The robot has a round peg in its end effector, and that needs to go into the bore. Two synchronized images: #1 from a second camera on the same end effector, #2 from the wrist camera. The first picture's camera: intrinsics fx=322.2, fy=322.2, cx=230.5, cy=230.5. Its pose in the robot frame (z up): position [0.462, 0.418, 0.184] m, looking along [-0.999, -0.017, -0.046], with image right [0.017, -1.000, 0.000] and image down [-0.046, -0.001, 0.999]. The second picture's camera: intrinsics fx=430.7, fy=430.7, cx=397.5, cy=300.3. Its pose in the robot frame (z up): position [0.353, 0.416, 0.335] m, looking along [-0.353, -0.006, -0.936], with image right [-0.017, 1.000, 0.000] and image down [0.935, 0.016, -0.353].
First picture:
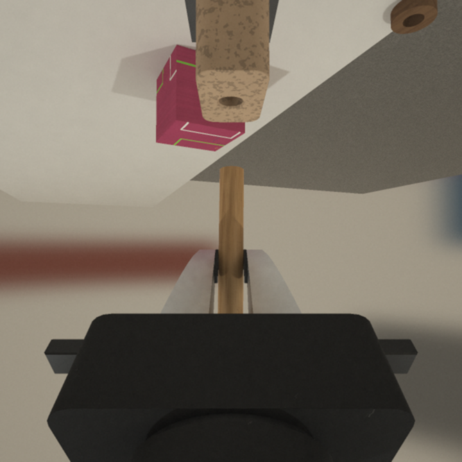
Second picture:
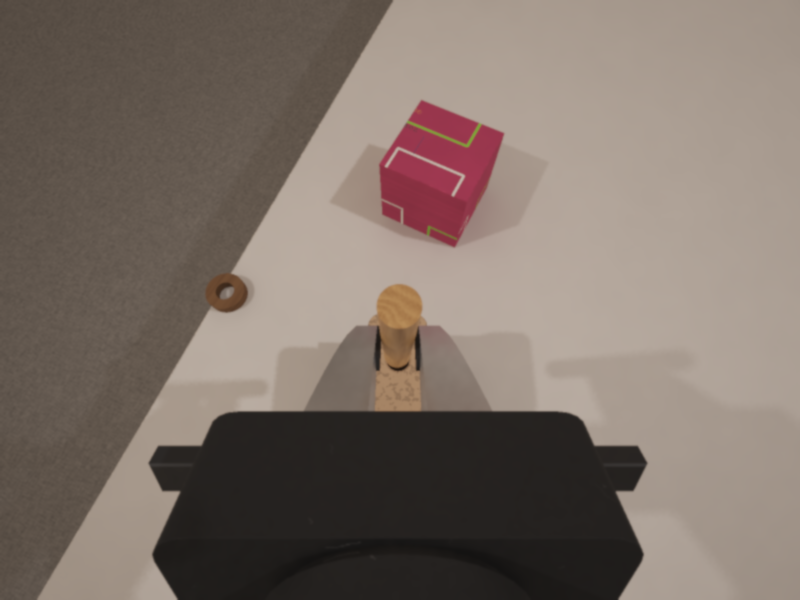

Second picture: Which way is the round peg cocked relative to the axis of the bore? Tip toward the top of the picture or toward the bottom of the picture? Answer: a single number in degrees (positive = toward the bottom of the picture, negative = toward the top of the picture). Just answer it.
-6
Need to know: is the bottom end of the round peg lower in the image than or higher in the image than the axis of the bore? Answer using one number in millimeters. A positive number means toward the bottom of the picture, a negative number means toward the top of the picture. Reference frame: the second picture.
6.0
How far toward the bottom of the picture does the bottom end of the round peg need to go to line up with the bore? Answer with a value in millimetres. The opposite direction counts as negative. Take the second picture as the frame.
-6.0
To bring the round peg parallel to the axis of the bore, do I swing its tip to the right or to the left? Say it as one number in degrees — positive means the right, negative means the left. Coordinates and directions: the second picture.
1
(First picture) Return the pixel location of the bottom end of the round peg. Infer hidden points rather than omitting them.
(231, 170)
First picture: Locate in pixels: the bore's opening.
(230, 102)
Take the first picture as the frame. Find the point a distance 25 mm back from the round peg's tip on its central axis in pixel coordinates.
(231, 220)
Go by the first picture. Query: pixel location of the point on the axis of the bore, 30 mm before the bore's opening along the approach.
(230, 161)
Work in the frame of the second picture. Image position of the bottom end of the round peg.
(397, 354)
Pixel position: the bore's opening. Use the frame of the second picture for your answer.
(398, 359)
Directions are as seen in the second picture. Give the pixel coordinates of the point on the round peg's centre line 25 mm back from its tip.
(397, 345)
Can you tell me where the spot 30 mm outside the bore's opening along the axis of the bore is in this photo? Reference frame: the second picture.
(398, 344)
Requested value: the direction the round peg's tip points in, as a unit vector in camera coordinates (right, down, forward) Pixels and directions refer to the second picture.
[-0.01, 0.26, 0.97]
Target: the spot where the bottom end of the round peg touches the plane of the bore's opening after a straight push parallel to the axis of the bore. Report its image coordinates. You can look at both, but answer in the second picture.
(397, 370)
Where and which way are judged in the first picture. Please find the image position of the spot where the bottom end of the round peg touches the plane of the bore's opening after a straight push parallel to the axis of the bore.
(231, 97)
